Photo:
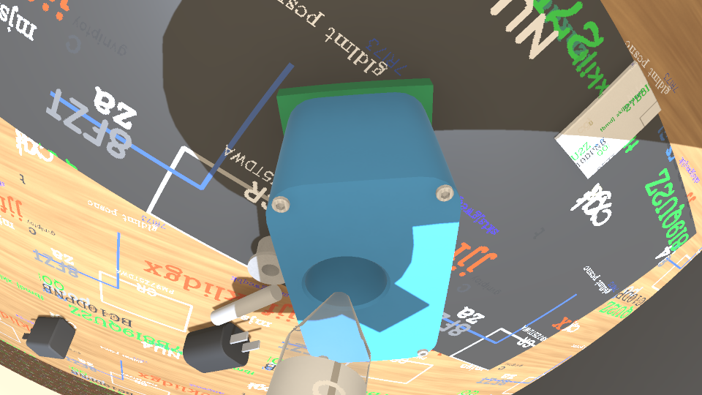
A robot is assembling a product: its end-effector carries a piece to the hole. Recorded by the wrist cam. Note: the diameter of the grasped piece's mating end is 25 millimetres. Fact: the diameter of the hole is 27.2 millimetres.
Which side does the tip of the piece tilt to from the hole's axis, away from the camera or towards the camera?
Away

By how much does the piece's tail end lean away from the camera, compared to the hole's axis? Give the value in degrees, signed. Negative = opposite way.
-9

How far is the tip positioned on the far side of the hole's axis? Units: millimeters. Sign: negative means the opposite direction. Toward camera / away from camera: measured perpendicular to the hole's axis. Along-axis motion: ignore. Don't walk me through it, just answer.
2

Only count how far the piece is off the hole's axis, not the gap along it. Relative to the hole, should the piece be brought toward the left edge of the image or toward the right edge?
It should be brought toward the right edge.

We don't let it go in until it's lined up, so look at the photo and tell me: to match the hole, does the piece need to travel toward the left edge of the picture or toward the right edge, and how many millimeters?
Toward the right edge, 2 mm

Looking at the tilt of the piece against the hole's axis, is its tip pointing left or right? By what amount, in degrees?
Right, 10°
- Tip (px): (340, 298)
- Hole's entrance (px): (346, 286)
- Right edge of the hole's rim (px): (387, 285)
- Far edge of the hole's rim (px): (346, 309)
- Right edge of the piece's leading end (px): (349, 299)
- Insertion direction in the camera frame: [-0.02, -0.63, 0.78]
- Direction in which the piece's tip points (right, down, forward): [0.14, -0.49, 0.86]
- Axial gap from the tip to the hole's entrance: 4 mm
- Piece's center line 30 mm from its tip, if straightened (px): (340, 382)
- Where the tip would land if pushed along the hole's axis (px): (340, 289)
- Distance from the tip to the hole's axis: 3 mm
